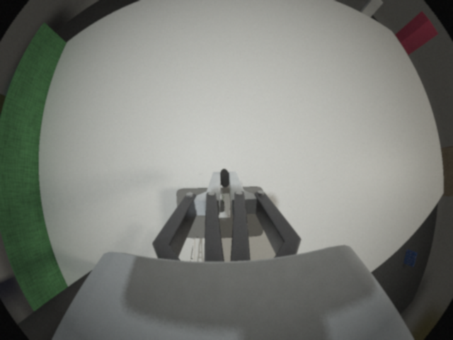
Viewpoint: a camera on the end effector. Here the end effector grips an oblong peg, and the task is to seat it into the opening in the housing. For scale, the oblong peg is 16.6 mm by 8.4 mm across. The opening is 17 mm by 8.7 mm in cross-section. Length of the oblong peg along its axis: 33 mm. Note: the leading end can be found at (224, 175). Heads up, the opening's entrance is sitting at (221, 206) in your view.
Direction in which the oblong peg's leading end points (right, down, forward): [-0.04, -0.05, 1.00]
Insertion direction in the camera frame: [-0.02, 0.05, 1.00]
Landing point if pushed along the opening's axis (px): (224, 176)
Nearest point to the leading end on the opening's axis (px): (220, 209)
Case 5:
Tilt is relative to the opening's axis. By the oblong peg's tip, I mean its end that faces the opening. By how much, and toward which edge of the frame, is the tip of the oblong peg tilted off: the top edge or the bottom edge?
6° toward the top edge
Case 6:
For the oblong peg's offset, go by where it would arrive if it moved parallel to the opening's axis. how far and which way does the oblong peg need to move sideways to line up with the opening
3.9 mm left
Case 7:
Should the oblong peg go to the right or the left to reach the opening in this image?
The left
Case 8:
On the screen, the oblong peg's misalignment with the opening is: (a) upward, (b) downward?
(a) upward
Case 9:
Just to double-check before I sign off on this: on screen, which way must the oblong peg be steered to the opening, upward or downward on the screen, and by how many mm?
Downward, 38.6 mm
